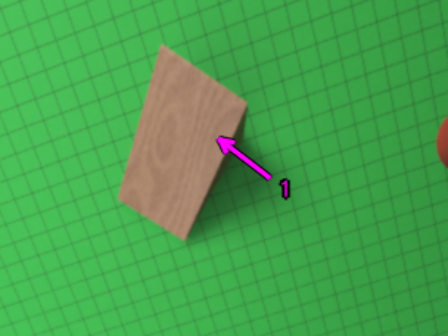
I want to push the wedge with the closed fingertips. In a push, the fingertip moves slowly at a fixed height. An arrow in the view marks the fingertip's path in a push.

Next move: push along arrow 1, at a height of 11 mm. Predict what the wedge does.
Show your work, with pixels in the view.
The push goes from (268, 177) to (220, 139).
In the view, it goes mostly left.
The center of mass is at (186, 144).
The push's line passes above the center of mass.
Pushing left, above the center of mass, turns it counterclockwise.
Answer: It slides, and turns counterclockwise by about 15° (seen from above).
